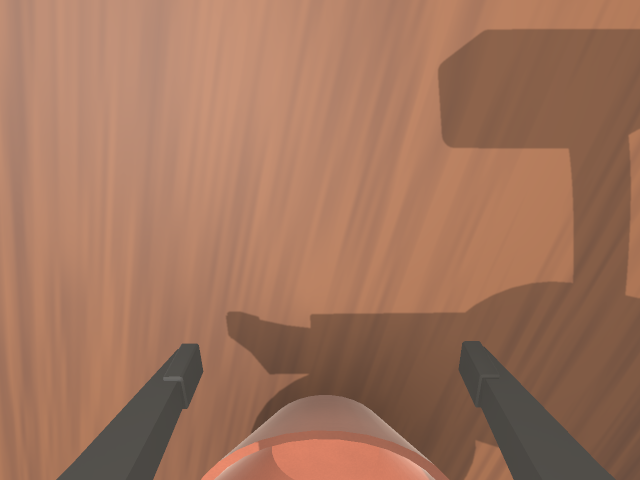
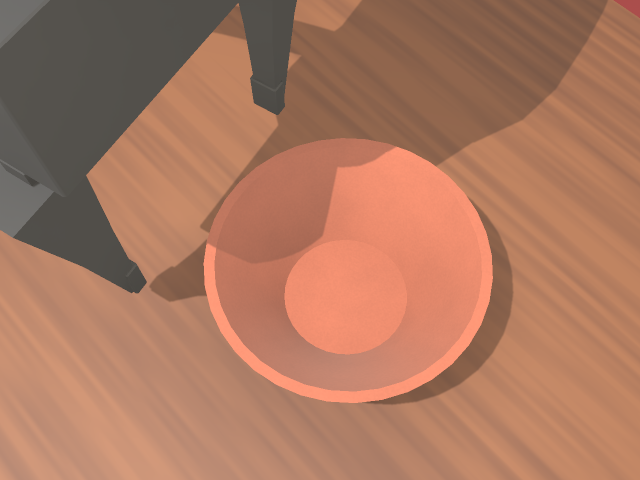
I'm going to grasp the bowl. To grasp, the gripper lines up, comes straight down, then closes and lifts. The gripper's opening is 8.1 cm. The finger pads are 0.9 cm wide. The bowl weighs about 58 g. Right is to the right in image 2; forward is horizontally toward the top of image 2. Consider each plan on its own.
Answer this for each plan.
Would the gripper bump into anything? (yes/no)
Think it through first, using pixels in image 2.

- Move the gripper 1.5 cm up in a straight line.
Path of the gripper's tip: (203, 187) to (197, 165)
Height above the table: 2.2 cm to 3.7 cm
Nothing is in the way.
Answer: no

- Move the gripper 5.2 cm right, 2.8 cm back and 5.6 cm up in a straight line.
Path of the gripper's tip: (203, 187) to (352, 174)
Height above the table: 2.2 cm to 7.9 cm
Nothing is in the way.
Answer: no
